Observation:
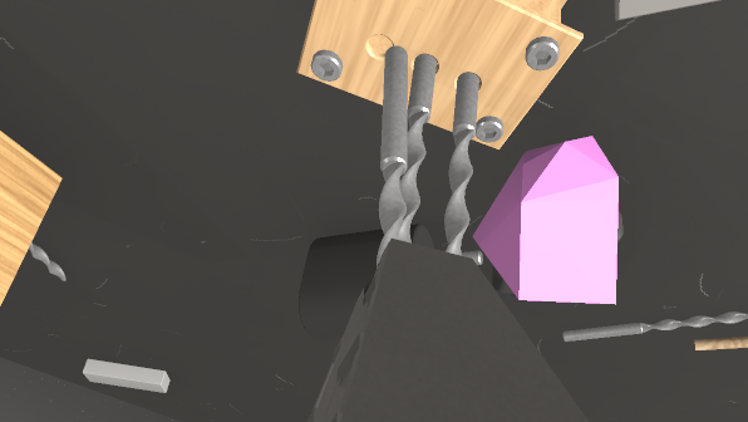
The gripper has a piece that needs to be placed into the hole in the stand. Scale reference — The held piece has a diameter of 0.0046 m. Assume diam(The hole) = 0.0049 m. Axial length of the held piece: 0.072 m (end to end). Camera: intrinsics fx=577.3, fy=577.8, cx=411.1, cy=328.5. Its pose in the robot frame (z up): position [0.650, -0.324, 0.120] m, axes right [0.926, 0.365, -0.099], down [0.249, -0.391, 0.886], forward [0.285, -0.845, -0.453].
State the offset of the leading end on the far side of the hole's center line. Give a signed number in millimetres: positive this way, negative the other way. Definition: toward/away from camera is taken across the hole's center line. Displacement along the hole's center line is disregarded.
0.6
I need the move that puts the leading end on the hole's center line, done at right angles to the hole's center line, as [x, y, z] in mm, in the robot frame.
[-3.5, -0.1, 0.0]
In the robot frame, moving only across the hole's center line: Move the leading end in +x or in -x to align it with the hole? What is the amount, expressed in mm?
-x, 3.5 mm
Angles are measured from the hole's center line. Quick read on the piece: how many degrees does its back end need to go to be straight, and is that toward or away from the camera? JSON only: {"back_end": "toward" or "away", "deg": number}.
{"back_end": "away", "deg": 5.8}
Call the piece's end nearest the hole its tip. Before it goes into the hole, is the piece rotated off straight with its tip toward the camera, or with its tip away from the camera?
It's rotated with its tip away from the camera.
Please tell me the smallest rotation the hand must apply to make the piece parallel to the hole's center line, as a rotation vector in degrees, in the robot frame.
[7, -4, 0]
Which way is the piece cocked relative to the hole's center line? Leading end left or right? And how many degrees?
left, 4.7°
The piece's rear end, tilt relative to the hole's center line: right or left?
right
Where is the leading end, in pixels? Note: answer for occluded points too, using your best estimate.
[396, 55]
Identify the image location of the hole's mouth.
[380, 47]
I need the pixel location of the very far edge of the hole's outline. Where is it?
[378, 58]
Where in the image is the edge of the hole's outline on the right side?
[392, 50]
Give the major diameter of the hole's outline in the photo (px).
25 px
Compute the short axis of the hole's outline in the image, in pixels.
21 px
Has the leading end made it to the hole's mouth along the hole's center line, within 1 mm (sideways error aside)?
yes
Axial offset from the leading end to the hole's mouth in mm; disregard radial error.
0.4 mm
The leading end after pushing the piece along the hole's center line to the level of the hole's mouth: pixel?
[396, 53]
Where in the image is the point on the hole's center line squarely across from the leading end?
[379, 48]
